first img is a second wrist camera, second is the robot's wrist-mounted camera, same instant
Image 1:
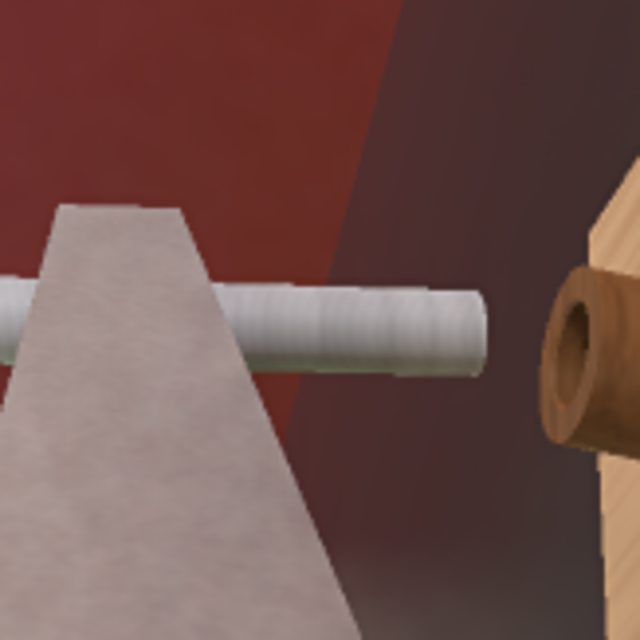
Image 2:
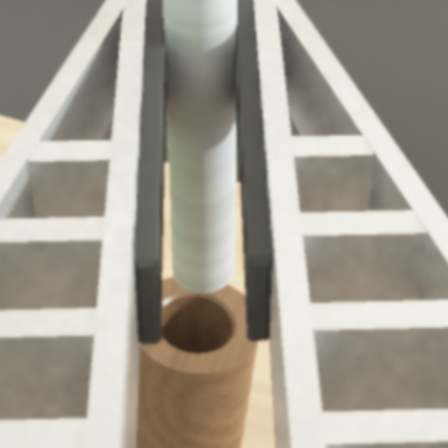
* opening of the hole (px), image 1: (568, 353)
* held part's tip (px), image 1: (475, 333)
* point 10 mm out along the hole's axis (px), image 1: (429, 323)
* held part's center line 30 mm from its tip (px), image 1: (48, 321)
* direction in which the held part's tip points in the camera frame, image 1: [1.00, 0.04, 0.06]
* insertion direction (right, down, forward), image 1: [0.98, 0.21, -0.01]
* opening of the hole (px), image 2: (195, 321)
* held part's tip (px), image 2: (203, 267)
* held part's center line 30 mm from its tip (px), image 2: (200, 16)
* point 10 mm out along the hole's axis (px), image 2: (206, 239)
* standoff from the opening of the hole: 7 mm
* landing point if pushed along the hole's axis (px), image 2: (195, 322)
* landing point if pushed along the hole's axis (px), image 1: (569, 353)

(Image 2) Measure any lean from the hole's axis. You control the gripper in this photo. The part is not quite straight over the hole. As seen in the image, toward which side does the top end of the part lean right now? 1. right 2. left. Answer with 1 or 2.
2

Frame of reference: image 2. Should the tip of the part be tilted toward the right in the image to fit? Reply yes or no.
no

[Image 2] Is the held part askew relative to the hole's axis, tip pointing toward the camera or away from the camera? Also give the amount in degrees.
away, 9 deg

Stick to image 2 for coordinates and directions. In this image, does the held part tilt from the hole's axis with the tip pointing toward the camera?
no

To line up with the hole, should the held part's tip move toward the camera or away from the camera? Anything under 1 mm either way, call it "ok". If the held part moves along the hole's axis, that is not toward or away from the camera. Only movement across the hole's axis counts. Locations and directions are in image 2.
ok

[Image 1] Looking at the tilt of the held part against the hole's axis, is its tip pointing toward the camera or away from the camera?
away

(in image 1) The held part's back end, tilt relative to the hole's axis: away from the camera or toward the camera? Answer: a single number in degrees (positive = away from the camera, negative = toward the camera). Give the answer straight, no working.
-2
